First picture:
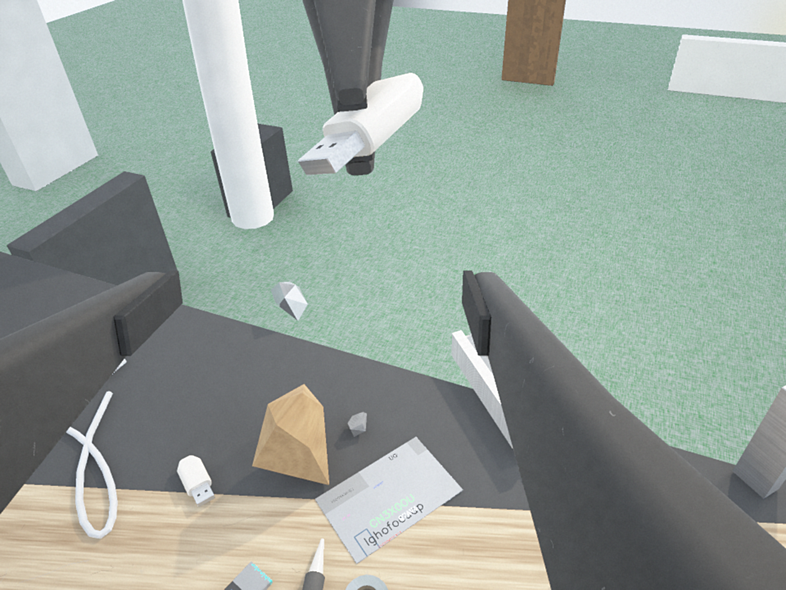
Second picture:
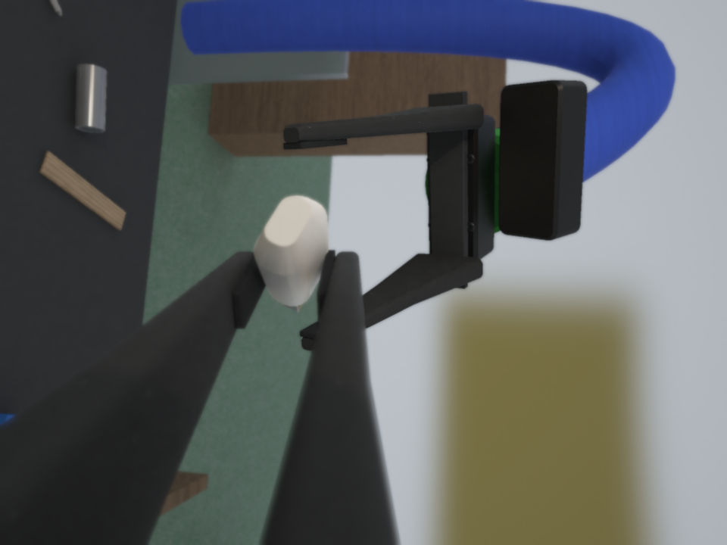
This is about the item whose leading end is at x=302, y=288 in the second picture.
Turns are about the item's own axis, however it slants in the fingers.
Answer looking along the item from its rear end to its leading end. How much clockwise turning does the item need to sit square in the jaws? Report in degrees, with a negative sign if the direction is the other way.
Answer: -26
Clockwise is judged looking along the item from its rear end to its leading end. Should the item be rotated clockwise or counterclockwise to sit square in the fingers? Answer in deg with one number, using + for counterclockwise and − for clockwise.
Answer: +26
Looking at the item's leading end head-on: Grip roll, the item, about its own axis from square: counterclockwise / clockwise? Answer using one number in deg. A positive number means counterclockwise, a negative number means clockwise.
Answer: +26
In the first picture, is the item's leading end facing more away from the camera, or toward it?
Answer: toward
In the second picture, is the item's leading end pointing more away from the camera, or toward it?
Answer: away
